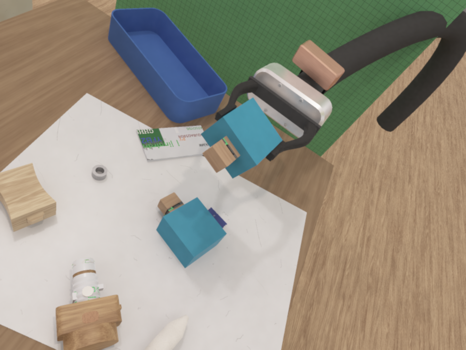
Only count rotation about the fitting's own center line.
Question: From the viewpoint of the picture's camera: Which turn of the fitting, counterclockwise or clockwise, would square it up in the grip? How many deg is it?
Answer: counterclockwise, 22°

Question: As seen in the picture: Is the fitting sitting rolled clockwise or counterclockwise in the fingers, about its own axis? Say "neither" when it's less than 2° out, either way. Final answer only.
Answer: clockwise

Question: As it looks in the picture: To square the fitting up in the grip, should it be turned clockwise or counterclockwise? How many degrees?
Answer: counterclockwise, 22°

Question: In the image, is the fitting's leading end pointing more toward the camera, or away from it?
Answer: toward
